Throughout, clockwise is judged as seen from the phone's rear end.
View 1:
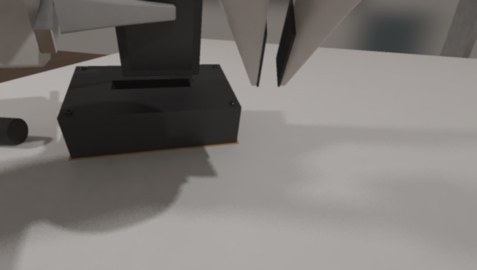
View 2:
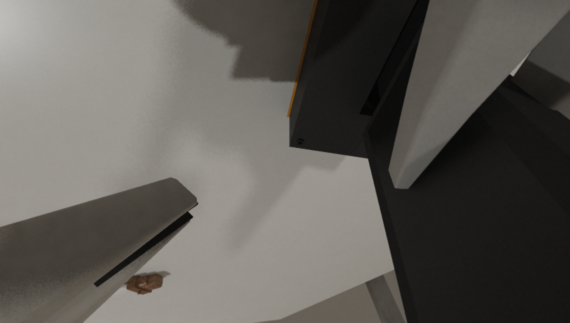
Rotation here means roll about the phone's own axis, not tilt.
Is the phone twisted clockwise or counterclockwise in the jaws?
Clockwise
